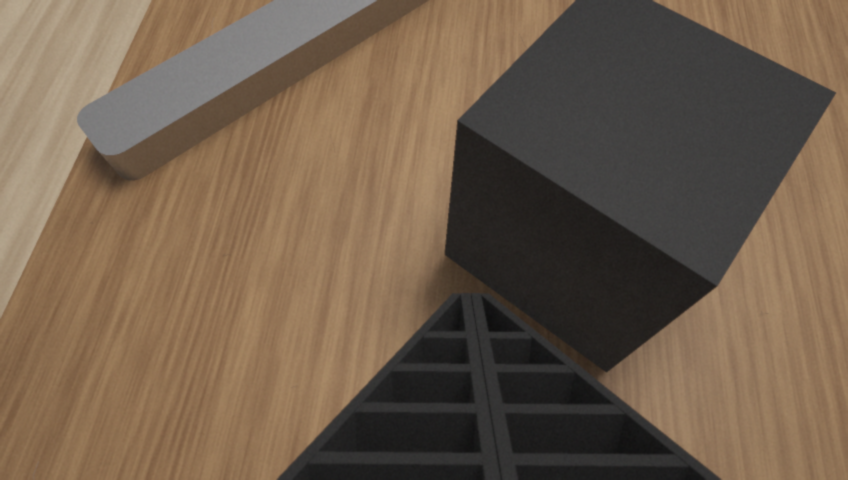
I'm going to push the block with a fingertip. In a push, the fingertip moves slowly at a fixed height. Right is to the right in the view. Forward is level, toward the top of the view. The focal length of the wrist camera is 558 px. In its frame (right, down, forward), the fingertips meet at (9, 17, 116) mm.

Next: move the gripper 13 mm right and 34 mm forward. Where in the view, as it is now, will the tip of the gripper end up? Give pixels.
(520, 181)

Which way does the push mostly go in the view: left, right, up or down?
up

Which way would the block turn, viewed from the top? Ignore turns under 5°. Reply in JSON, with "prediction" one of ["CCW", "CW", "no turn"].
{"prediction": "CW"}
